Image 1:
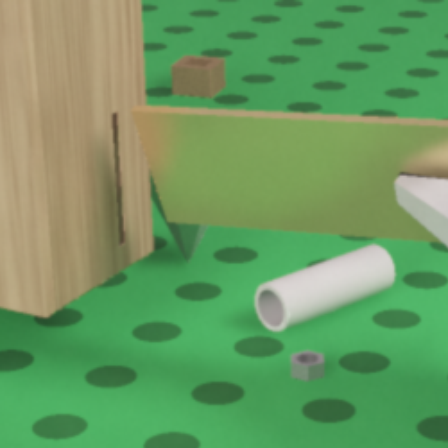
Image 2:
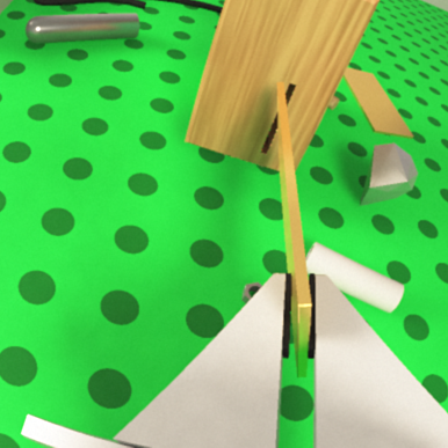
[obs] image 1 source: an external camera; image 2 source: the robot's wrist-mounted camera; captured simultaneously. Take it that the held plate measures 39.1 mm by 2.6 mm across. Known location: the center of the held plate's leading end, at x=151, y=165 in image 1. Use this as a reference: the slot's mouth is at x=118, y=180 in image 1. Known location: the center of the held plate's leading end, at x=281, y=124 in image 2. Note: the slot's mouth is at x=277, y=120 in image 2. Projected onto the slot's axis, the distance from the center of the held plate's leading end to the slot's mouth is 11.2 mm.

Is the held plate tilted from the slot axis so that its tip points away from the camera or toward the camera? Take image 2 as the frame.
Away
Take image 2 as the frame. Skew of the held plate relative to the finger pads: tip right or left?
Left
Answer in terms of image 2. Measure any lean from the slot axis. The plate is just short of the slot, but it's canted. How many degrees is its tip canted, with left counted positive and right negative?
+6°
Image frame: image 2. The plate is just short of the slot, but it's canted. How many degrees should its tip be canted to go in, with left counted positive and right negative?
-6°
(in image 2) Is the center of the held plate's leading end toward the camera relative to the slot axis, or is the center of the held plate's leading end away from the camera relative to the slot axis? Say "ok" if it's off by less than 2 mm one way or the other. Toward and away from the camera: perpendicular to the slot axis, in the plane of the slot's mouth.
Toward
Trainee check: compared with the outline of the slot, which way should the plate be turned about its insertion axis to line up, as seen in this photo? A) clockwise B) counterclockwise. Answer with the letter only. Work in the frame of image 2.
A
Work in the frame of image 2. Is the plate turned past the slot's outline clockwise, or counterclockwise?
counterclockwise
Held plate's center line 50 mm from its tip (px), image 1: x=311, y=175
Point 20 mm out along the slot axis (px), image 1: x=177, y=191
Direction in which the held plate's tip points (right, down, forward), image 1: [-0.92, -0.13, 0.37]
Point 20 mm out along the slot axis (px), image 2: x=274, y=148
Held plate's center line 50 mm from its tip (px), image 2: x=289, y=210
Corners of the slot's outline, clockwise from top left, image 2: x=289, y=83, x=296, y=85, x=266, y=154, x=260, y=152
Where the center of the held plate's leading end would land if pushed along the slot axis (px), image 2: x=282, y=110
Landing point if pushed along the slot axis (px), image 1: x=118, y=159
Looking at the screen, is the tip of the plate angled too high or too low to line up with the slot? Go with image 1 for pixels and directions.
Too low
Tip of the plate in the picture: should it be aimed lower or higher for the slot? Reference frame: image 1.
higher
